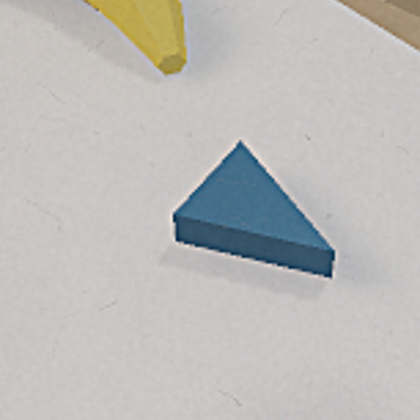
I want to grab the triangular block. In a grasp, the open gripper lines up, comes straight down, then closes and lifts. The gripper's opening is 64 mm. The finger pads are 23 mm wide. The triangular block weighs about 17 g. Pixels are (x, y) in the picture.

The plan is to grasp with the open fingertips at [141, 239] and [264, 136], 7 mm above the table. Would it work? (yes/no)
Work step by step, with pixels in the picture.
Way in: clear.
The fingers overlap it by 10 mm from their tips.
Width at the pads: 39 mm
Once gripped, the pads press on it head-on.
Weight: about 17 g
Center of mass: [248, 214], 16 mm horizontally from the middle of where it's gripped
The pads can hold that.
Answer: yes
